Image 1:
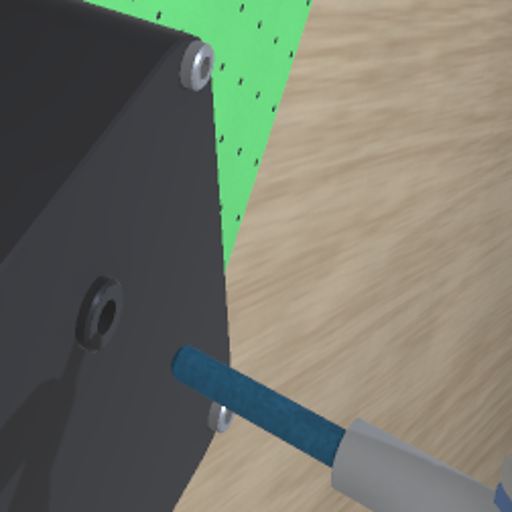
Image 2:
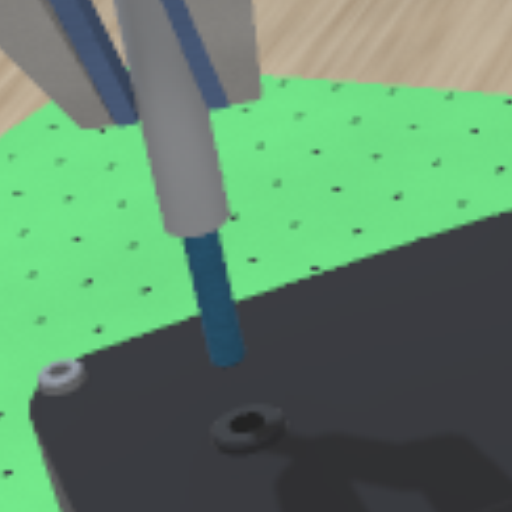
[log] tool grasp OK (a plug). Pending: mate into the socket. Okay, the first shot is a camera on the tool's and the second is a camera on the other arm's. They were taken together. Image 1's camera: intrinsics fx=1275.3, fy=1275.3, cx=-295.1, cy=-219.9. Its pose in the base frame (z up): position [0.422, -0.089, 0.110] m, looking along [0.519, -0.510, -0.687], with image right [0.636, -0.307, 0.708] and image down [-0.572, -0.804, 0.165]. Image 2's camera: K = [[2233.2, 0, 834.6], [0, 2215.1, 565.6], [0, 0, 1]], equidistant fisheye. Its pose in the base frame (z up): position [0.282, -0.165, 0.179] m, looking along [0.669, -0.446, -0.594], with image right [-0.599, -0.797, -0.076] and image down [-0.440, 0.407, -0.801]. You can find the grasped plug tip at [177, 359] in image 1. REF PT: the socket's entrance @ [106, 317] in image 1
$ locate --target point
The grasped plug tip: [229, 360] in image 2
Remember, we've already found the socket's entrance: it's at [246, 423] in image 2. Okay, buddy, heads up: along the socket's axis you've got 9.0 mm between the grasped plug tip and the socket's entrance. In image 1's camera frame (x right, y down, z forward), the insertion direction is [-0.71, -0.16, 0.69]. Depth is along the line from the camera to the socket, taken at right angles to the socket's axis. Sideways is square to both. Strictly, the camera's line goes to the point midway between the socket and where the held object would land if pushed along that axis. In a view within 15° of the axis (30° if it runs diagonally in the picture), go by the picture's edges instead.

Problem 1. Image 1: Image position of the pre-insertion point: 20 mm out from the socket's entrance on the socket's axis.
[283, 403]
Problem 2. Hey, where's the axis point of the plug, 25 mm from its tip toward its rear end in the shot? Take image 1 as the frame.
[422, 494]
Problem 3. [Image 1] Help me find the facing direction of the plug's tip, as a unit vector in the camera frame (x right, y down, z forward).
[-0.67, -0.20, 0.71]
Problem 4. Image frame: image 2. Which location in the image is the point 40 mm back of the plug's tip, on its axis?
[157, 35]
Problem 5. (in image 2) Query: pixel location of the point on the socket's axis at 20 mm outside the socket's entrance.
[207, 269]
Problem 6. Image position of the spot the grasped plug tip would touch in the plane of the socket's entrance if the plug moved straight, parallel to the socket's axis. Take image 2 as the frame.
[246, 428]
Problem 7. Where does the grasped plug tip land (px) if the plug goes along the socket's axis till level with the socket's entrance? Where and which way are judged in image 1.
[101, 321]
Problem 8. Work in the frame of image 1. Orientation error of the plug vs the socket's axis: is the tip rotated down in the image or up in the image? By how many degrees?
up, 3°
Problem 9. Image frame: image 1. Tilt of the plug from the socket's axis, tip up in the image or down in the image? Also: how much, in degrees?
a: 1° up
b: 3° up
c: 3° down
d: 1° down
b
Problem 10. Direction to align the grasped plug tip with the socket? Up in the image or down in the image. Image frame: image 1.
up
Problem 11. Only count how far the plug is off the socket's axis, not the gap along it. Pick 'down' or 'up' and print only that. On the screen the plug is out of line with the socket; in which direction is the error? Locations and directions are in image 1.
down
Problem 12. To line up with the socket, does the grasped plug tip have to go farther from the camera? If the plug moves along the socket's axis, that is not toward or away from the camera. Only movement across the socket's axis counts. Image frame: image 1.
yes
